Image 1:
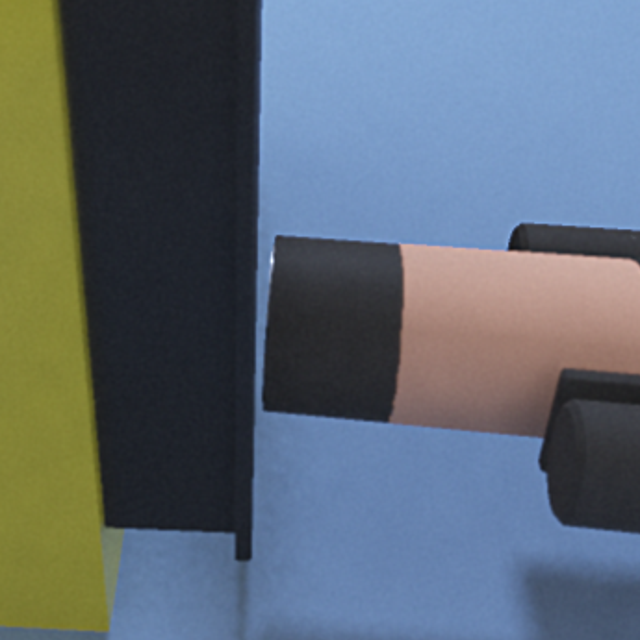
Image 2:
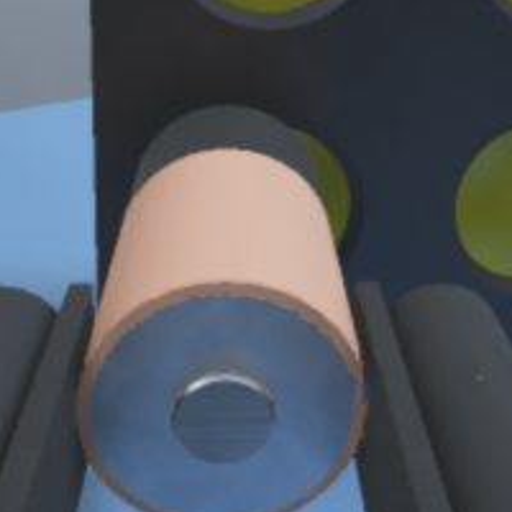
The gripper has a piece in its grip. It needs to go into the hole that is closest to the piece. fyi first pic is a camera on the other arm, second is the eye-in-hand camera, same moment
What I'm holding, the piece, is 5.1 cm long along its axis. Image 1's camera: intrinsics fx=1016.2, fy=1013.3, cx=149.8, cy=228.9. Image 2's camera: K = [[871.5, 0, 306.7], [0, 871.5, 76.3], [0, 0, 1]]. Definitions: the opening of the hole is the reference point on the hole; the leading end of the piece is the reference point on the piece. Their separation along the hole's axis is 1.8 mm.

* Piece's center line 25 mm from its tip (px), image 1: (442, 336)

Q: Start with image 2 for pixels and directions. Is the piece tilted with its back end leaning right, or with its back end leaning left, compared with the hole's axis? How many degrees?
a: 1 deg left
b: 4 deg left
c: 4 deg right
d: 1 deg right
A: b
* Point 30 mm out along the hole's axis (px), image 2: (291, 316)
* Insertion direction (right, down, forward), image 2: [-0.15, -0.24, 0.96]
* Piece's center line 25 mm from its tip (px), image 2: (225, 275)
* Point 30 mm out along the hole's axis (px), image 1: (453, 328)
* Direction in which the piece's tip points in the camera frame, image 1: [-0.99, -0.07, 0.14]
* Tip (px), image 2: (227, 190)
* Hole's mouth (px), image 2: (264, 213)

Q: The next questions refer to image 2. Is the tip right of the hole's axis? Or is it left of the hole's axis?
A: Left

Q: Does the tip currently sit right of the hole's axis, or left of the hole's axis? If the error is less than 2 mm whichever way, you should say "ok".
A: Left
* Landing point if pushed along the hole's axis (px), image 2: (226, 186)
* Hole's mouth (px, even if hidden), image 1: (254, 323)
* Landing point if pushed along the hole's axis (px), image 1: (255, 322)

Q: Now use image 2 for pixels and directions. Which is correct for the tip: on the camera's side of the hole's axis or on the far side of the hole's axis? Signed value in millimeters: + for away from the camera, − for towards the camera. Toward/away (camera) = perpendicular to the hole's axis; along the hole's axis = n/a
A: -5.6

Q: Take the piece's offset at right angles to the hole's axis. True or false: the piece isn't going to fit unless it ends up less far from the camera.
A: False
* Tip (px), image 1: (267, 322)

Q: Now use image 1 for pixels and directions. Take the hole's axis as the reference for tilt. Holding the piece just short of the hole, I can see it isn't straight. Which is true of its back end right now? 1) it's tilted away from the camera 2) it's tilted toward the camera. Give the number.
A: 2

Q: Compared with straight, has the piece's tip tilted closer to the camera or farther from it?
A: Farther from the camera.
